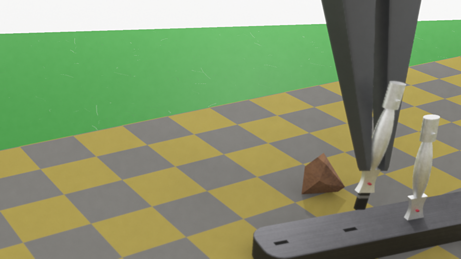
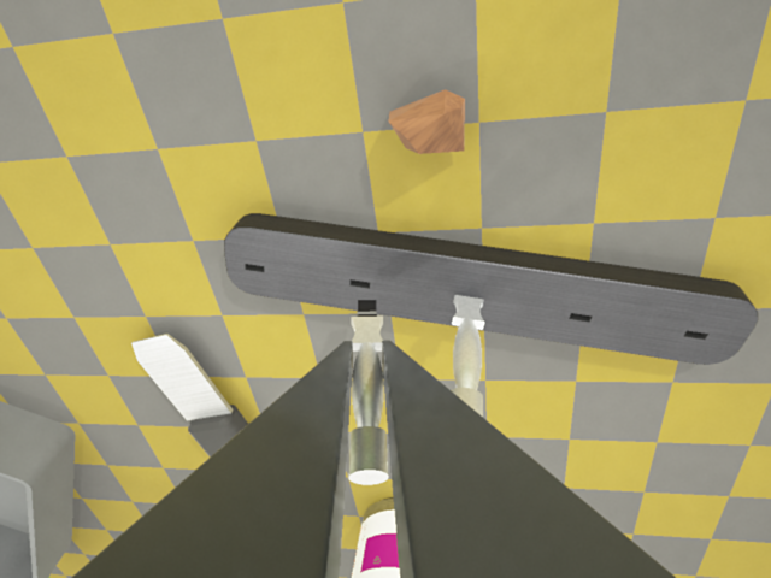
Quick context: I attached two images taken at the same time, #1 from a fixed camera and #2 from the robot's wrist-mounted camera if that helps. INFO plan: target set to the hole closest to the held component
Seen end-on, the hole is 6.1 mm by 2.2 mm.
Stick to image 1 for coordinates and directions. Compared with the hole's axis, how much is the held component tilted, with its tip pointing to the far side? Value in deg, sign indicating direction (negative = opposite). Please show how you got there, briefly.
Tip at (359, 209)
50 mm back along its center line: (392, 100)
If it were straight, that would be at (374, 100)
The difference has a component of 4.5 px to the far side
At about 0.84 px/mm, that's 4.5 / 0.84 = 5.4 mm
Its rear end leans asin(5.4 / 50) = 6° that way, so its tip points to the near side
Answer: -6

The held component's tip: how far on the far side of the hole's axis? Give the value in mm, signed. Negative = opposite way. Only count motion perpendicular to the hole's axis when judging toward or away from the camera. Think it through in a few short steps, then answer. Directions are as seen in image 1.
Image 1: tip at (359, 209), hole at (350, 229)
Image 2: tip at (366, 301), hole at (359, 284)
Let g be the gap along the axis, d the offset away from image 1's camera, and s the offset to the right in image 1
s ≈ 2.6 mm
In image 1 it looks 9.2 mm out along the axis: 0.86 g + 0.51 d = 9.2
In image 2 it looks 4.2 mm out along the axis: 0.6 g - 0.73 d + 0.33 s = 4.2
Solving: g = 9.0 mm, d = 2.8 mm
Answer: 2.8

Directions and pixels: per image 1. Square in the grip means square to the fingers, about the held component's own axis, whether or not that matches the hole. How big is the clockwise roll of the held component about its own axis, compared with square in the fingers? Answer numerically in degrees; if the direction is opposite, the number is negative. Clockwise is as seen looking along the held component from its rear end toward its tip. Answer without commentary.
0

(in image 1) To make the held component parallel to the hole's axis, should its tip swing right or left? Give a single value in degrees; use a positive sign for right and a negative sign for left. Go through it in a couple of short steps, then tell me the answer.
Tip at (359, 209)
50 mm back along its center line: (392, 100)
If it were straight, that would be at (374, 100)
The difference has a component of 18.1 px right
At about 2.53 px/mm, that's 18.1 / 2.53 = 7.2 mm
Its rear end leans asin(7.2 / 50) = 8° that way, so its tip points left
Answer: 8
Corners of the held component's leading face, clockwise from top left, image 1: (353, 208), (363, 208), (365, 209), (355, 210)
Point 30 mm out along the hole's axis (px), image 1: (358, 167)
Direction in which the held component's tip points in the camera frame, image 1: [-0.21, 0.92, 0.32]
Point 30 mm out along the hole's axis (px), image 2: (338, 349)
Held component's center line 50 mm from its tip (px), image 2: (368, 446)
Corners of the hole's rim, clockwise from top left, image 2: (350, 279), (370, 282), (369, 288), (349, 285)
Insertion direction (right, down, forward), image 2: [0.14, -0.57, 0.81]
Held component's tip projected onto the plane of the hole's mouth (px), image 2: (372, 283)
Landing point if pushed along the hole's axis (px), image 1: (356, 227)

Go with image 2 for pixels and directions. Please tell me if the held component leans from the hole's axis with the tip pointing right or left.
Left
